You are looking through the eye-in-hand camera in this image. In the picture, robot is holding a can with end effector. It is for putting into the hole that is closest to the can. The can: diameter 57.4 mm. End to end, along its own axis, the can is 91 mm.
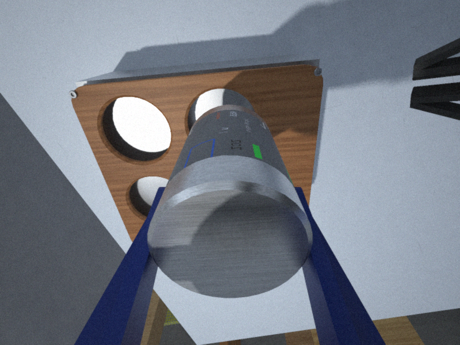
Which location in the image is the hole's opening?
[222, 125]
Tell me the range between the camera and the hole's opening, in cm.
19.6 cm
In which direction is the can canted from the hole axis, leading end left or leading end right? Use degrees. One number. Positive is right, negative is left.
0
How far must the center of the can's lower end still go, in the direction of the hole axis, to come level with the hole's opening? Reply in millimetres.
Hard to tell at this size: about 38 to 59 mm. A closer look would settle it.
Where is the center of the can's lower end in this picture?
[230, 145]
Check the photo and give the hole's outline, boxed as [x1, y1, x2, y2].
[186, 89, 256, 157]
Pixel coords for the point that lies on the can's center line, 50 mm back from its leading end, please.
[230, 186]
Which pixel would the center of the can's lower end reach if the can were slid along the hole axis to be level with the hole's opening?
[230, 126]
